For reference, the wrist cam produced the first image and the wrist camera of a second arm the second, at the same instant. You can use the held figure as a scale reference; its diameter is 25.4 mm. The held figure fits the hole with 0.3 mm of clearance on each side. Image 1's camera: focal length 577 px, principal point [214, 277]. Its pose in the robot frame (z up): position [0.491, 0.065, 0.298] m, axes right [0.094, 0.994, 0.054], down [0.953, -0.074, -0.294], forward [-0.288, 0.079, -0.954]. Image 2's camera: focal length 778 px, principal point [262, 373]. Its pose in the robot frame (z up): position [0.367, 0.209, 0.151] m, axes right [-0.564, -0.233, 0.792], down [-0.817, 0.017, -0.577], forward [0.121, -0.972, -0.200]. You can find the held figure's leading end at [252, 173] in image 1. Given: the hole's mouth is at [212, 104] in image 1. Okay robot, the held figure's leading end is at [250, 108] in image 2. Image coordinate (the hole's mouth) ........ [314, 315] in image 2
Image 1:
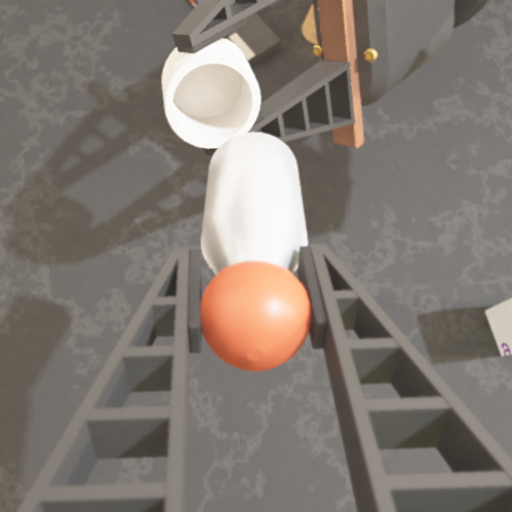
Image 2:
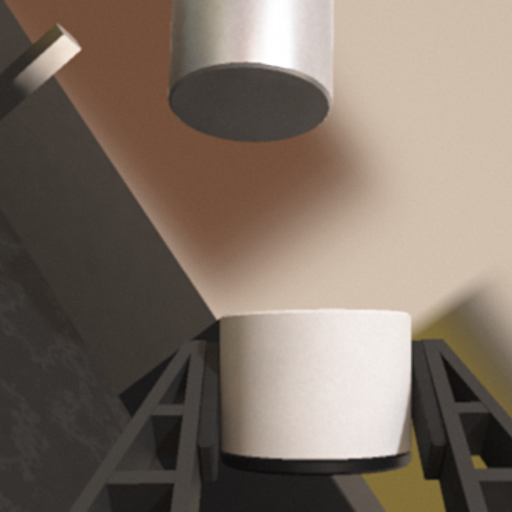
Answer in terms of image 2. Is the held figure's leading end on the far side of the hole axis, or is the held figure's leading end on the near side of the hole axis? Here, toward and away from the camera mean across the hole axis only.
near side

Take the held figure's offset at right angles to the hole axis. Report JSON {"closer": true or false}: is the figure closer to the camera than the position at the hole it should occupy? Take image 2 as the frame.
{"closer": true}

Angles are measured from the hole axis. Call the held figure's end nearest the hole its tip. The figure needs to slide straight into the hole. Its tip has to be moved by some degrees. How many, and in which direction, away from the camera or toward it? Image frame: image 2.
8.7 degrees, away from the camera.

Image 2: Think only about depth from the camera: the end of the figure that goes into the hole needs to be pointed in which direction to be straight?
Away from the camera

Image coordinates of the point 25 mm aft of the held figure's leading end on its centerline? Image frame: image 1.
[253, 220]

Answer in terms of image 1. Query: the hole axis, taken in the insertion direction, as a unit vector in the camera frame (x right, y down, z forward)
[-0.11, -0.61, 0.78]

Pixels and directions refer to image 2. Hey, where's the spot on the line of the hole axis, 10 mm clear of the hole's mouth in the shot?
[313, 254]

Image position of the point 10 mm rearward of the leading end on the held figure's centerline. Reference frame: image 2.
[251, 48]

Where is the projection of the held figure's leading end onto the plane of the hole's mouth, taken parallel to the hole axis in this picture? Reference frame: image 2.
[252, 314]

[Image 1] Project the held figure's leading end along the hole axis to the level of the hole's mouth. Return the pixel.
[237, 127]
